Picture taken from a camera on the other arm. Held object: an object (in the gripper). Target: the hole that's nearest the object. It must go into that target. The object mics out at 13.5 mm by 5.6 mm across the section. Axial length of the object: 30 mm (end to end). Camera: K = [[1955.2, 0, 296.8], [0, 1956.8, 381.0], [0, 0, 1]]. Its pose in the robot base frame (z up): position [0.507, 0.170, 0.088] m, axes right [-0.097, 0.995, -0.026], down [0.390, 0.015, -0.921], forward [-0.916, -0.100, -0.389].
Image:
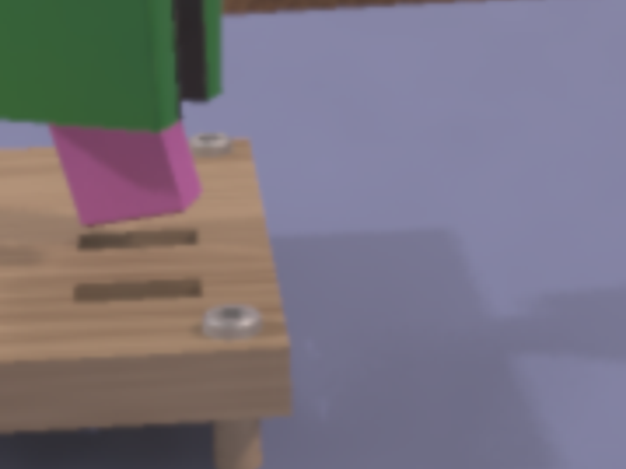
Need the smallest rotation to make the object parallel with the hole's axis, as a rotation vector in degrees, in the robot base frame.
[-14, -1, 0]
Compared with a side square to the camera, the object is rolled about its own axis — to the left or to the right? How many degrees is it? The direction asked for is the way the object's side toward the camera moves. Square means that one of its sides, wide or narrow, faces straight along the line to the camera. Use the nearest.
Left, 29°
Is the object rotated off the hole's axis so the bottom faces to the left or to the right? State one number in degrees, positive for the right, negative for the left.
+14
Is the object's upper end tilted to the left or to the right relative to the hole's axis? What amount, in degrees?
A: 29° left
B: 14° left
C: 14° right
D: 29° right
B
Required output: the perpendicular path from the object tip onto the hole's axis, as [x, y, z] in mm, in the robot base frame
[-0.2, -0.8, 0.0]
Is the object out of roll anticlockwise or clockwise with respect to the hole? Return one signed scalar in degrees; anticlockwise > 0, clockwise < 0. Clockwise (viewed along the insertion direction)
-24
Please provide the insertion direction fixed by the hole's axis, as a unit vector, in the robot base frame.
[0.00, 0.00, -1.00]
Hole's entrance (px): [137, 239]
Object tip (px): [143, 213]
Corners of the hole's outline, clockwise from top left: [78, 234], [196, 228], [198, 244], [77, 250]
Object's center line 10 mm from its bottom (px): [117, 131]
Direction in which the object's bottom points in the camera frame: [0.26, 0.89, 0.37]
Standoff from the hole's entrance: 3.3 mm
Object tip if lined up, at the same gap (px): [136, 212]
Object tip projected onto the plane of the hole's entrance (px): [144, 239]
